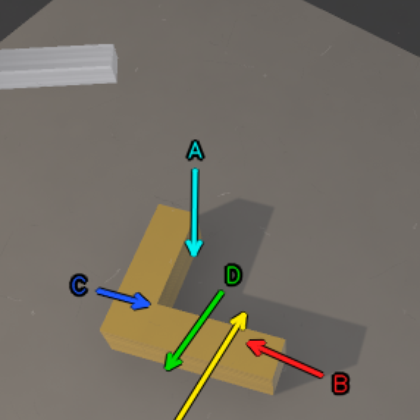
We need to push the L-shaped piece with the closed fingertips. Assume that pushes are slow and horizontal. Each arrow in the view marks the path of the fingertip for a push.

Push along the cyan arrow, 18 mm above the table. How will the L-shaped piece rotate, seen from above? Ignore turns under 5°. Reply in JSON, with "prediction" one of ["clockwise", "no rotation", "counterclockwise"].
{"prediction": "no rotation"}
